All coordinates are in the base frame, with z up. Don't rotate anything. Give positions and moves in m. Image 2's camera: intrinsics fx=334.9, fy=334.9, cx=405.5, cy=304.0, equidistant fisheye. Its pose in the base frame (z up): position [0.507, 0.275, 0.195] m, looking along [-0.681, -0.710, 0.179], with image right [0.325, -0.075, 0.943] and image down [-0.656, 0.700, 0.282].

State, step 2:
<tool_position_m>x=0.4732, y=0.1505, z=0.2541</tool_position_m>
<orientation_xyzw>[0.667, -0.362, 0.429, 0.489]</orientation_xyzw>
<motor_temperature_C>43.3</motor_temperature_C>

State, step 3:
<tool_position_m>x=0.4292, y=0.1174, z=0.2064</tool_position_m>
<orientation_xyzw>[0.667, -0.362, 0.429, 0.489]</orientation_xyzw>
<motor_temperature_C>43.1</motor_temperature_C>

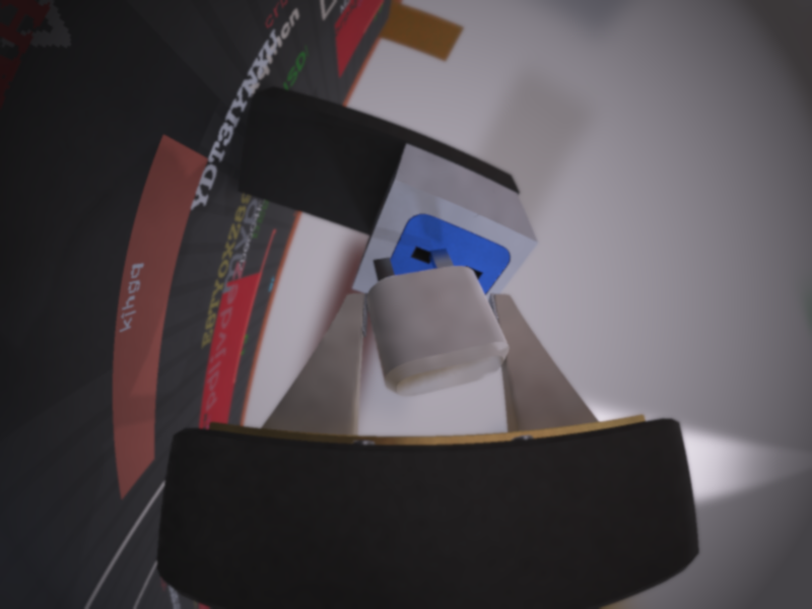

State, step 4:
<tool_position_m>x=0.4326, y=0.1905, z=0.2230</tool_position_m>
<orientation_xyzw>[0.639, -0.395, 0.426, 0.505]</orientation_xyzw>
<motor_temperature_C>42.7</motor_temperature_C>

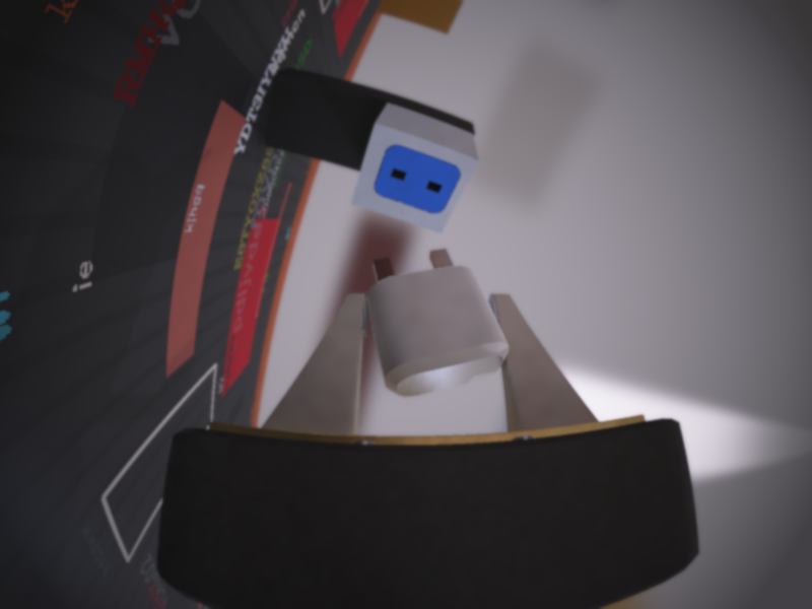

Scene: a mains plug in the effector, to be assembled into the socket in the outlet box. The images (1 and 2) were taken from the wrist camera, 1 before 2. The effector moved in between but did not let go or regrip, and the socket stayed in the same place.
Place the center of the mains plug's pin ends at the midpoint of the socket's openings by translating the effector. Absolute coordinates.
x=0.4293, y=0.1112, z=0.2228
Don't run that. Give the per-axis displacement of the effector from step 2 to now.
x=-0.0406, y=0.0400, z=-0.0311
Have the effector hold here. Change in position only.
x=0.0000, y=0.0000, z=0.0000
